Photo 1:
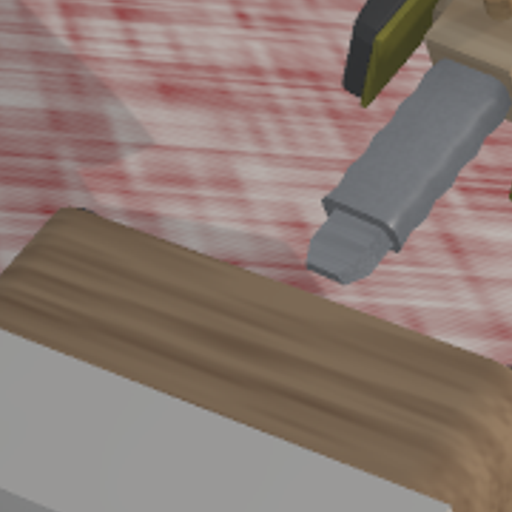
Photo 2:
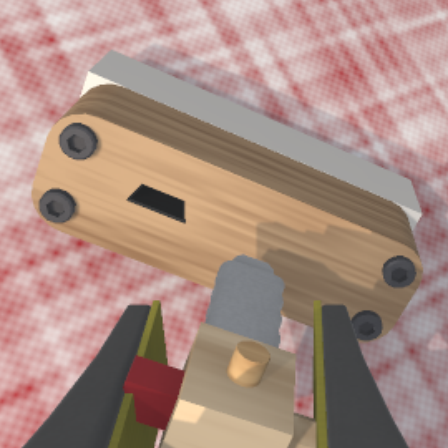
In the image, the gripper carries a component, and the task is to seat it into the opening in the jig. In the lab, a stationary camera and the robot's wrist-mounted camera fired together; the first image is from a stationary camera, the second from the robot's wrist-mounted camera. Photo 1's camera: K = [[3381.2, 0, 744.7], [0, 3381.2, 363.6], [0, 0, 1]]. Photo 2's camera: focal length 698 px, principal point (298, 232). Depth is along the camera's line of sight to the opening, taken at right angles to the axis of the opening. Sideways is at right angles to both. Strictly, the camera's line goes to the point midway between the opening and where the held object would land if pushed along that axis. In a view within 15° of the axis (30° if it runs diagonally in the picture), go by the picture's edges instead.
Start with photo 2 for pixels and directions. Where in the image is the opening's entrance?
(159, 202)
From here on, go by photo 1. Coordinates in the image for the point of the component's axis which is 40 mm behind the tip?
(506, 44)
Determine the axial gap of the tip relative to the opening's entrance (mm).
9.7 mm
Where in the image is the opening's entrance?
(408, 381)
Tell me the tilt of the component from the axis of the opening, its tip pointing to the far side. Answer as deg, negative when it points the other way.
+3.6
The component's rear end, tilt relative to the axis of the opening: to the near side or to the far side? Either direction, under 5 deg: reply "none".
none
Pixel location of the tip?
(323, 272)
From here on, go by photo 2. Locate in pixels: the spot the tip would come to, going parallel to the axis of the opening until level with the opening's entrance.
(256, 237)
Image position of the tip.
(253, 262)
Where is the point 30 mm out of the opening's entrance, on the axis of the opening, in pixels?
(122, 287)
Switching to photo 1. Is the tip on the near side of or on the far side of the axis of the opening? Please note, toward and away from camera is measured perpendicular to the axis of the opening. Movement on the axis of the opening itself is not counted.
Far side
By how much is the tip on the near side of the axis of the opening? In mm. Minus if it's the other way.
-11.0
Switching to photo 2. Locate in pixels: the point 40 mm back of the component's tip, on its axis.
(229, 402)
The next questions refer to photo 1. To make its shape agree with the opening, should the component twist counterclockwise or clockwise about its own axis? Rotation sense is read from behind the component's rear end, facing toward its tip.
Clockwise
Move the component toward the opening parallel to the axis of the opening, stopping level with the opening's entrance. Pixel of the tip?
(277, 329)
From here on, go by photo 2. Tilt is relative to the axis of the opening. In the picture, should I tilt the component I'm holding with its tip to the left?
Yes
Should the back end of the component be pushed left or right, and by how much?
Right, 1.5°
